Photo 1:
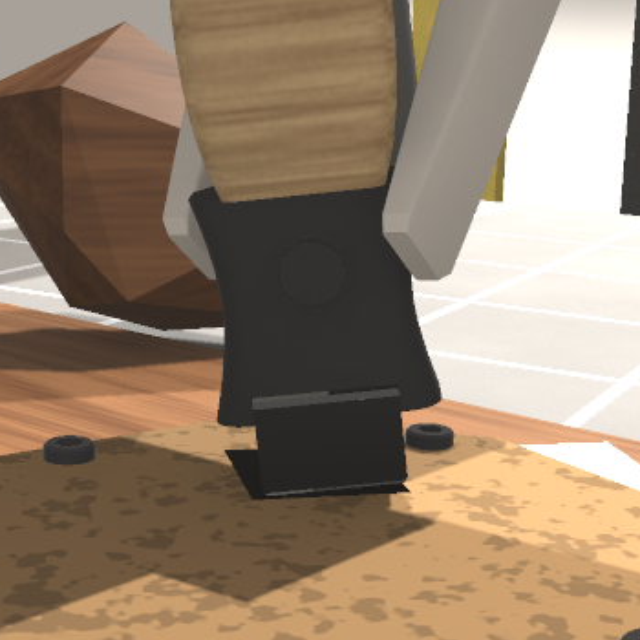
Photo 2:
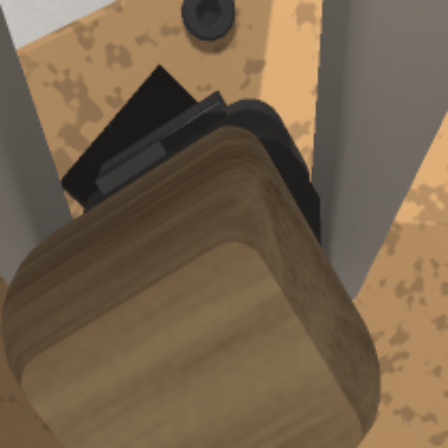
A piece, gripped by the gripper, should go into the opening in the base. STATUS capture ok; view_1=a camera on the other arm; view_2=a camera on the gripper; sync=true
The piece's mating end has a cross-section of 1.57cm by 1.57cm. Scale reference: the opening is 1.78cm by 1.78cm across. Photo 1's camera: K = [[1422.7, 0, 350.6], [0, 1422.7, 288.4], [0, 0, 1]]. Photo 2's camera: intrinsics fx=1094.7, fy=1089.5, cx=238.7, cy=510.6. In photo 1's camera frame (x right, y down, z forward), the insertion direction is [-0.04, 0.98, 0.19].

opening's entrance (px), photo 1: (314, 470)
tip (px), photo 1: (336, 466)
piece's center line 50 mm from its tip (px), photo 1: (286, 18)
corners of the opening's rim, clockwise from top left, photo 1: (224, 450), (368, 444), (411, 492), (252, 500)
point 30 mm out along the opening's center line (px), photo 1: (323, 211)
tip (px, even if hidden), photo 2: (196, 185)
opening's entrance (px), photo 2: (165, 179)
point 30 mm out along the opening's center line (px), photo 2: (191, 212)
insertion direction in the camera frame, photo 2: [-0.14, -0.38, 0.91]
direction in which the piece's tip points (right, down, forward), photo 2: [-0.03, -0.47, 0.88]
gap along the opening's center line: 0.0014 m
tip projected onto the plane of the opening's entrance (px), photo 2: (194, 184)
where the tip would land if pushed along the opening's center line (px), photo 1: (336, 478)
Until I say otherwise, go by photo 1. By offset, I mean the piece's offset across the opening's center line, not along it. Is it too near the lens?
Yes
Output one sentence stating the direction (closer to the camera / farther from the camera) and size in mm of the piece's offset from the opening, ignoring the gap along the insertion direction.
The piece is 2.4 mm closer to the camera.
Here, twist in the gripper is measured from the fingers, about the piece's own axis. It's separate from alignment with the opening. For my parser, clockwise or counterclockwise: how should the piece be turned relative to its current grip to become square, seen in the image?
clockwise
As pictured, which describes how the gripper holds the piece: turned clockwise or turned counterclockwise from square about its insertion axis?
It's held turned counterclockwise from square.
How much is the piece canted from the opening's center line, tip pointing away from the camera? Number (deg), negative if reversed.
1
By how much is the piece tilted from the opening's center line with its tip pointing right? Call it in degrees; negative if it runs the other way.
8
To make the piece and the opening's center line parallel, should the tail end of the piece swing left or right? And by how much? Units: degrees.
right, 8 deg
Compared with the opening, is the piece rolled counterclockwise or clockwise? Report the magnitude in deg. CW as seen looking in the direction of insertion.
clockwise, 15 deg
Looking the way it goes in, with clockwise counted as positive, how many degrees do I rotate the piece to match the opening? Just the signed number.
-15
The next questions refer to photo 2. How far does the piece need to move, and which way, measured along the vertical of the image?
0.7 mm toward the top
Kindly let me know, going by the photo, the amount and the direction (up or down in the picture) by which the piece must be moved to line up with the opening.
Up, 0.7 mm
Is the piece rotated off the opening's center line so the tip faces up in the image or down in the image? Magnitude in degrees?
up, 6 deg
